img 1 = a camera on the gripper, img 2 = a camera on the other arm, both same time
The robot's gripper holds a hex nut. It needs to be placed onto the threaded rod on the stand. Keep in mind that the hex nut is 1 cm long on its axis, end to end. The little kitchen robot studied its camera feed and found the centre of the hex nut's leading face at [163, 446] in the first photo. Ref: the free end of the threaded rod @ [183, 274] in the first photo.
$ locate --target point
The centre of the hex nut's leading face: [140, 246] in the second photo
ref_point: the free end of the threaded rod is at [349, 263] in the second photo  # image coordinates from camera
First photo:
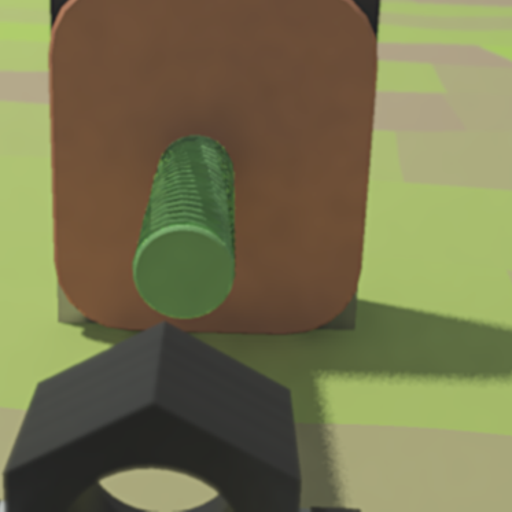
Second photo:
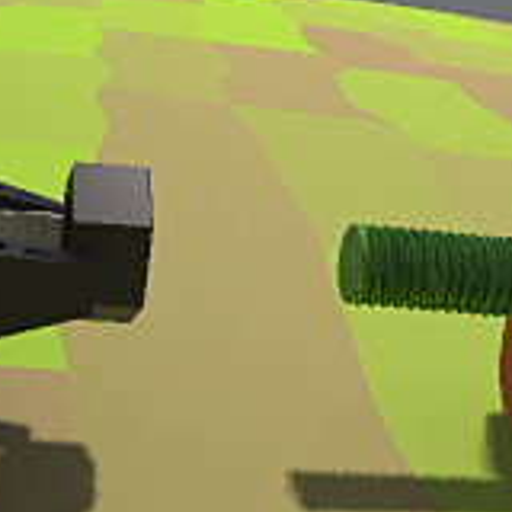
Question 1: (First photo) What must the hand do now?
It's lined up and straight, so push it straight on.
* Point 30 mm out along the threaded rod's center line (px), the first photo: [162, 451]
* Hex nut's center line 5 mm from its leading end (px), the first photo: [158, 491]
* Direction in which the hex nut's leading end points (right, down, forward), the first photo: [0.00, -0.26, 0.97]
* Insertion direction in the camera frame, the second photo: [0.97, 0.05, 0.22]
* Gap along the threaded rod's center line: 30 mm
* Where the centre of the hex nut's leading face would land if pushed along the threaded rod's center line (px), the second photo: [349, 263]
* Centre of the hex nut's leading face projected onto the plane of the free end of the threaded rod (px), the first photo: [183, 273]
